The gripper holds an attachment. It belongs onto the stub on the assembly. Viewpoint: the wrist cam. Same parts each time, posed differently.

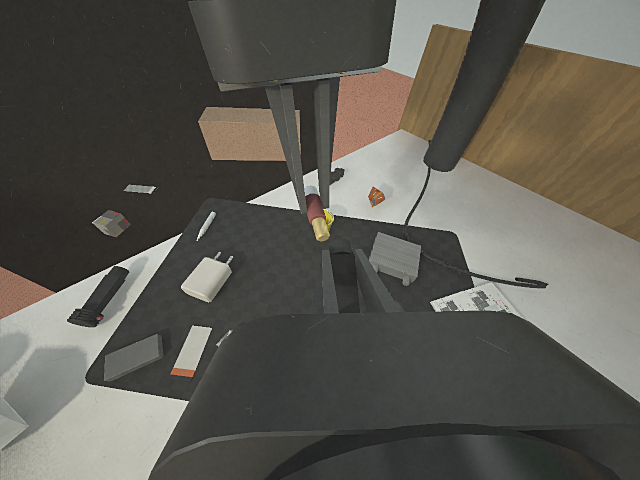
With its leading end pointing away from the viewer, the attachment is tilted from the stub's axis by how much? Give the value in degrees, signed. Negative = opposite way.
+9.1

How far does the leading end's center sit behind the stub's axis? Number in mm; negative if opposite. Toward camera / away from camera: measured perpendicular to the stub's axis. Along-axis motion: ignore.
-5.9

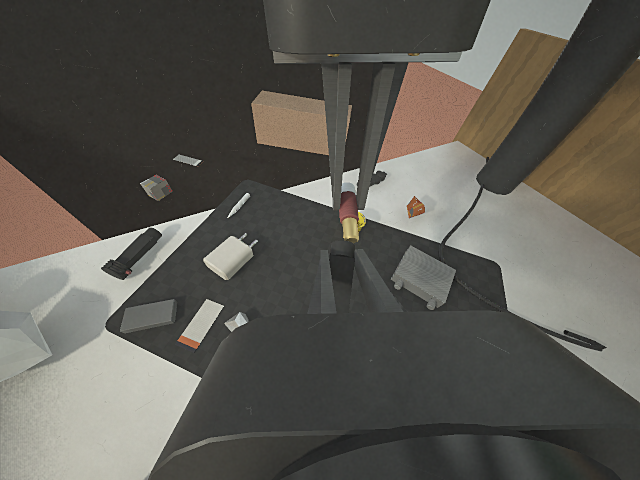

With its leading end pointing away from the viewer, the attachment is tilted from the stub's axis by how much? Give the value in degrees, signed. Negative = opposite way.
-4.7

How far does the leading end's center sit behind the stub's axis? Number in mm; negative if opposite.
+0.3

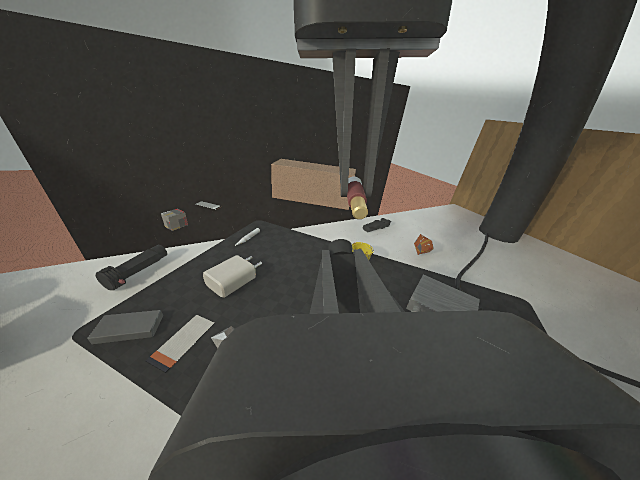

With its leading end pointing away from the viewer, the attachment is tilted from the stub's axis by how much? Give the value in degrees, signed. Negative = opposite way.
-15.2

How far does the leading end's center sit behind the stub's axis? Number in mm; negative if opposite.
+18.2
